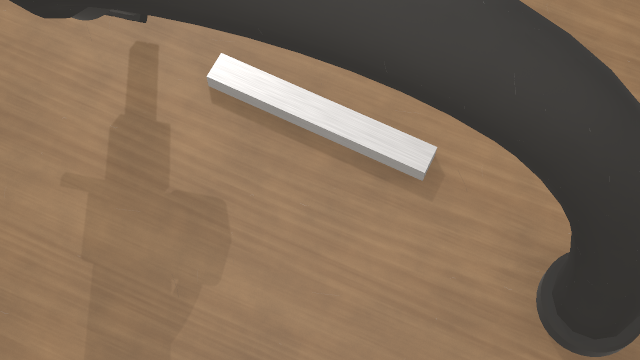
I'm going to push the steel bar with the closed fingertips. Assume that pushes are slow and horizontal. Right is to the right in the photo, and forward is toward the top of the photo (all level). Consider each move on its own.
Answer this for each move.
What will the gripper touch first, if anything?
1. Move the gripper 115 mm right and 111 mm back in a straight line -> Nothing
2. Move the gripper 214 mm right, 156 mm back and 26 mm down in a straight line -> The steel bar
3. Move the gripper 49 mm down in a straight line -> The table
